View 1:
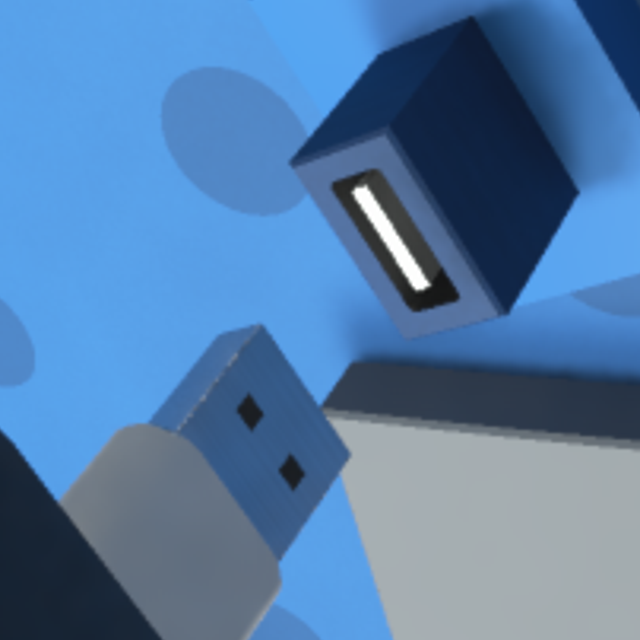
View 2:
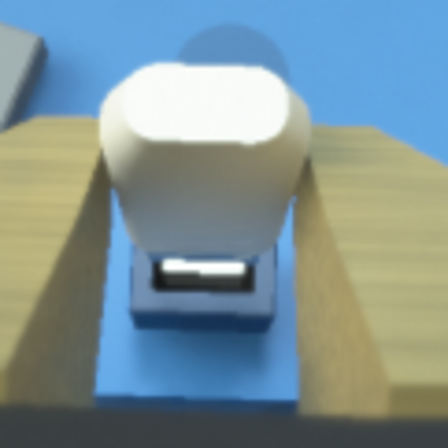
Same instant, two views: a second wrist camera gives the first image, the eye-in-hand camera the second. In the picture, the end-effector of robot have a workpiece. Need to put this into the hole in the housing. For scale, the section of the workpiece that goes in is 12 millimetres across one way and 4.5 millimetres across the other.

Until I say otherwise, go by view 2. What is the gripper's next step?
It's lined up and straight, so slide it straight in.
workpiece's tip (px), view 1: (286, 393)
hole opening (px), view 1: (395, 242)
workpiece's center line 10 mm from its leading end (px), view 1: (216, 489)
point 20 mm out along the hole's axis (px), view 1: (274, 410)
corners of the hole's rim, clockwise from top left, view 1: (327, 183), (378, 166), (463, 299), (411, 313)
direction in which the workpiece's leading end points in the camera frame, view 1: [0.55, -0.52, 0.65]
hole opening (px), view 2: (203, 272)
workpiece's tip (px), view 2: (203, 242)
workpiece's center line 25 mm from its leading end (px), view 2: (204, 190)
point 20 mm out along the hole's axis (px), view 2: (204, 241)
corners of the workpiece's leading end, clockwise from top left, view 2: (148, 220), (259, 223), (258, 264), (146, 261)
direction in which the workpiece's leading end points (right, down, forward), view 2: [0.04, 0.23, 0.97]
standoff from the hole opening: 18.0 mm
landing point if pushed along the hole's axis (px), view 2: (202, 270)
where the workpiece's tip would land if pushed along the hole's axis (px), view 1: (394, 244)
